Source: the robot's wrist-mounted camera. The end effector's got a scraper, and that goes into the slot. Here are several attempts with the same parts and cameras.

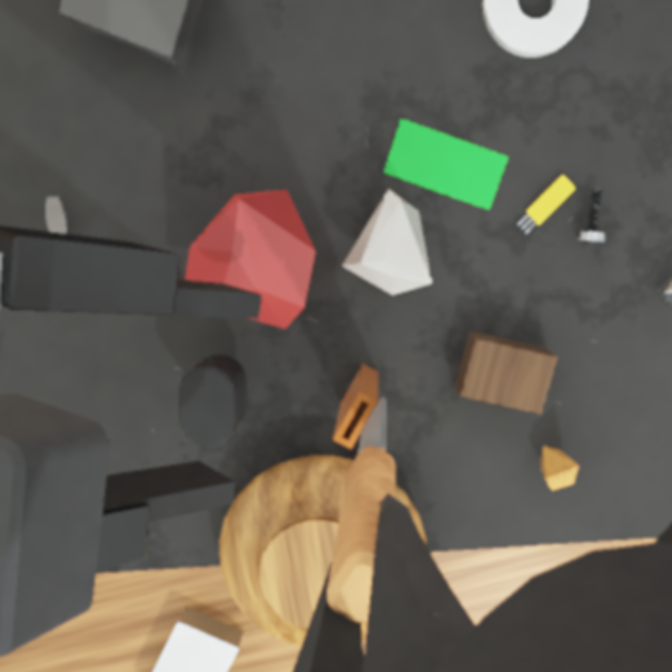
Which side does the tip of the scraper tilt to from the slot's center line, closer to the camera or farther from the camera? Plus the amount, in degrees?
1 degree closer
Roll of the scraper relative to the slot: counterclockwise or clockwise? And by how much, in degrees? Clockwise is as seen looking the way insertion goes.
1 degree clockwise
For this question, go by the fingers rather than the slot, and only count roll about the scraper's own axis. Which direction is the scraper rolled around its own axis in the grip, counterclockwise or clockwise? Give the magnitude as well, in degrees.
8 degrees counterclockwise
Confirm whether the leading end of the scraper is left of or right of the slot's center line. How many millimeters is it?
7.6 mm right
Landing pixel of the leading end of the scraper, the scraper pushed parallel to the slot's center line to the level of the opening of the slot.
(374, 411)
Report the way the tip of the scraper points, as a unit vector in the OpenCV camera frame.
[0.01, -0.21, 0.98]
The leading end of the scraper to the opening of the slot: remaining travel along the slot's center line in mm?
Can't tell exactly from this far: roughly 0 to 8 mm. A closer look would settle it.

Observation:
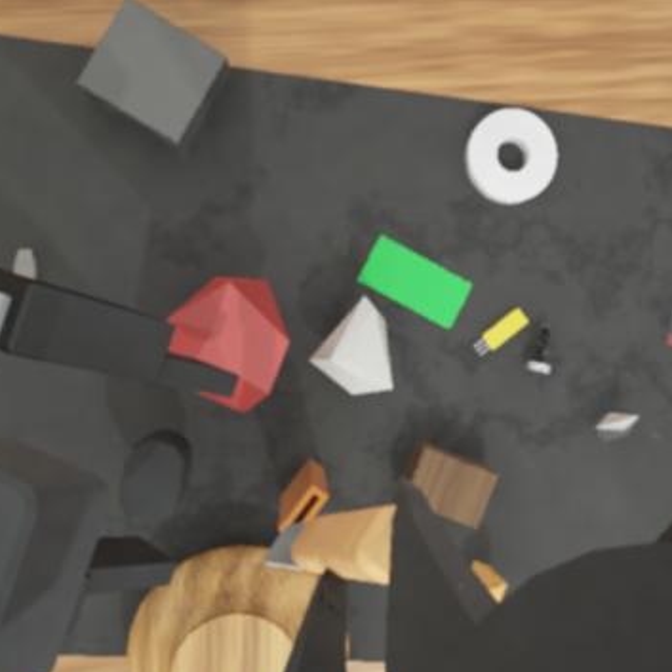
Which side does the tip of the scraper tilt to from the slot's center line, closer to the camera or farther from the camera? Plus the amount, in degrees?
18 degrees farther
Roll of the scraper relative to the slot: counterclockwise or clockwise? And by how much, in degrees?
0 degrees
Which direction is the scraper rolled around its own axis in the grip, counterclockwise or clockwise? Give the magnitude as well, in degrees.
0 degrees
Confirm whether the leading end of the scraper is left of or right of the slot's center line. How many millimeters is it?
11.4 mm left
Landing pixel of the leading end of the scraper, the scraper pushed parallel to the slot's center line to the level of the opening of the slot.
(275, 539)
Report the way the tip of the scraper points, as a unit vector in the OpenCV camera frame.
[-0.34, 0.25, 0.91]
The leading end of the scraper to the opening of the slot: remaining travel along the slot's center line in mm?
Can't tell exactly from this far: roughly 0 to 14 mm. A closer look would settle it.

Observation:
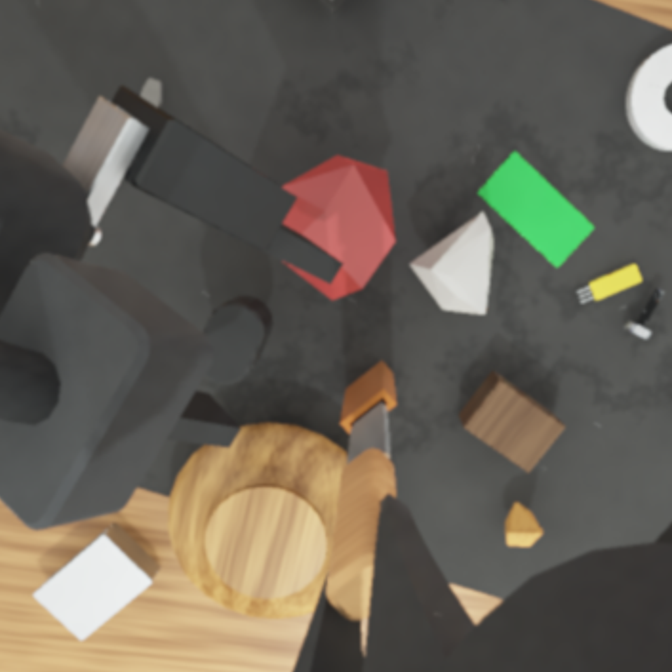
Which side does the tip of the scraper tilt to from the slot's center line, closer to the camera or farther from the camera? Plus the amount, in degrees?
0 degrees
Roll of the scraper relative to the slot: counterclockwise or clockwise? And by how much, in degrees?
0 degrees
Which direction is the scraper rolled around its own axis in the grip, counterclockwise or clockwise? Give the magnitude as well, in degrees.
14 degrees clockwise
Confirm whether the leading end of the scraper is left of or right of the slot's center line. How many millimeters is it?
0.3 mm right
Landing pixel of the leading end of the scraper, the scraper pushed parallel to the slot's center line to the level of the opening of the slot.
(369, 413)
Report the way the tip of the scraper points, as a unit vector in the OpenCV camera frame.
[-0.01, -0.21, 0.98]
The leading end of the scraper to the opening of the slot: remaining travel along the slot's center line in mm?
Can't tell exactly from this far: roughly 0 to 8 mm. A closer look would settle it.

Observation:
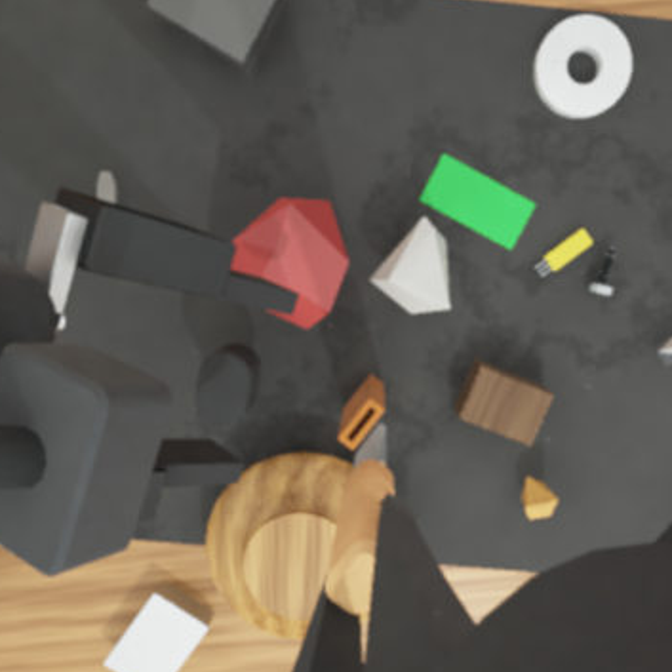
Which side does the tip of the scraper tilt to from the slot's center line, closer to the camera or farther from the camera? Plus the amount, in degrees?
3 degrees farther
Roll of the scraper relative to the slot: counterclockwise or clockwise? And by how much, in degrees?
0 degrees
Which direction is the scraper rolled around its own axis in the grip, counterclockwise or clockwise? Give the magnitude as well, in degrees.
0 degrees
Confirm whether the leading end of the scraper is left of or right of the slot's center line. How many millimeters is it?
4.3 mm right
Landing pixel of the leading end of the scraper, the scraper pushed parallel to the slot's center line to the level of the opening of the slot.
(370, 426)
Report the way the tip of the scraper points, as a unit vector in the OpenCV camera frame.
[0.00, -0.12, 0.99]
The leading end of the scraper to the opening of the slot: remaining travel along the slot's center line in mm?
Can't tell exactly from this far: roughly 0 to 25 mm. A closer look would settle it.

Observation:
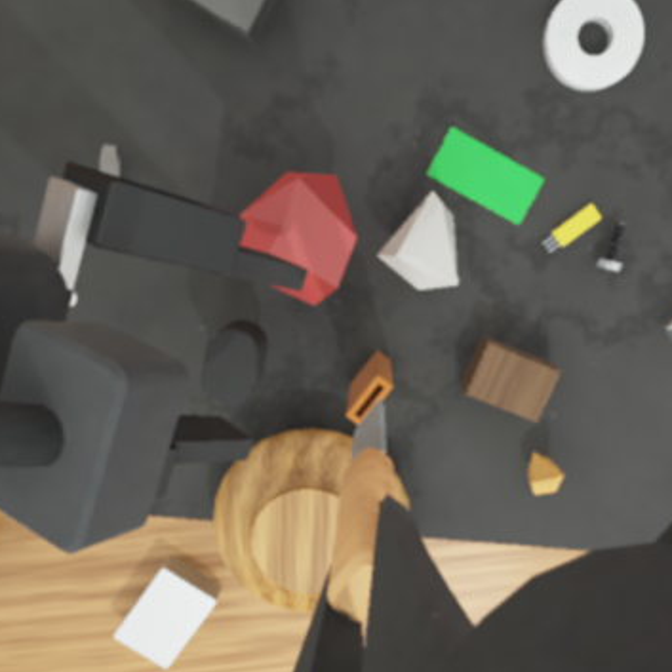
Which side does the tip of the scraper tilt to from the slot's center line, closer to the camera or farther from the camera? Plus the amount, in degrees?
0 degrees
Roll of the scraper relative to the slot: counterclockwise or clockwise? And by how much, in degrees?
0 degrees
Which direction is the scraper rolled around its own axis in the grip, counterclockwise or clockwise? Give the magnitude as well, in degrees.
0 degrees
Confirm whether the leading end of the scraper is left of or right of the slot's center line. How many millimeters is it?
0.0 mm
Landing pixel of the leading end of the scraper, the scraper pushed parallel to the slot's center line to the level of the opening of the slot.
(369, 401)
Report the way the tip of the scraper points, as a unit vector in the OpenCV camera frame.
[-0.01, -0.21, 0.98]
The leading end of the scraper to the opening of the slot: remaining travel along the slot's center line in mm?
Can't tell exactly from this far: roughly 0 to 27 mm. A closer look would settle it.

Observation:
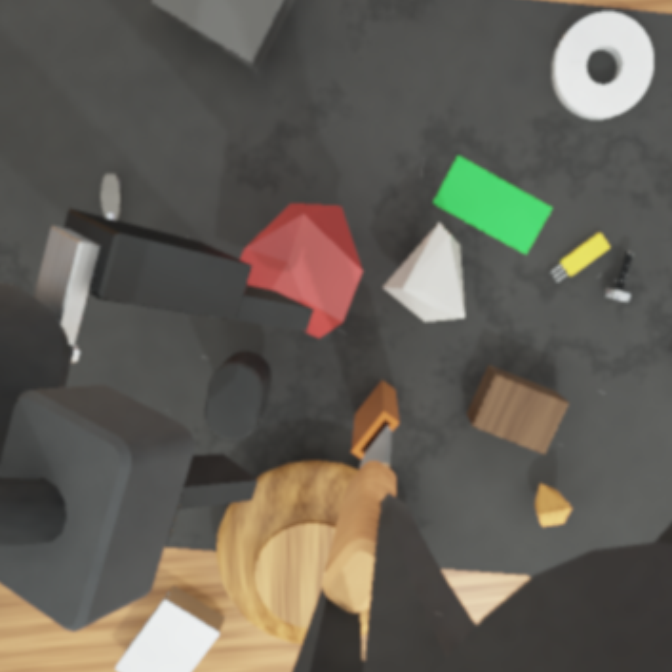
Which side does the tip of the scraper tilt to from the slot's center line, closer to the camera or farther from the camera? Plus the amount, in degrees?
6 degrees farther
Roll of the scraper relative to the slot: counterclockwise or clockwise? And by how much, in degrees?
0 degrees
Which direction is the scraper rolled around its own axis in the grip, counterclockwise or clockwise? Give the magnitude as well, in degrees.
0 degrees
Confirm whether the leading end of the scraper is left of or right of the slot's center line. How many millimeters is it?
0.8 mm right
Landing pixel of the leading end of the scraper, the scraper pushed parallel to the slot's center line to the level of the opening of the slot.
(377, 431)
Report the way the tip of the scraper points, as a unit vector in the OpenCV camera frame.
[0.02, -0.10, 0.99]
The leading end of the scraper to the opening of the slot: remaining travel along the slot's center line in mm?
Can't tell exactly from this far: roughly 0 to 20 mm. A closer look would settle it.
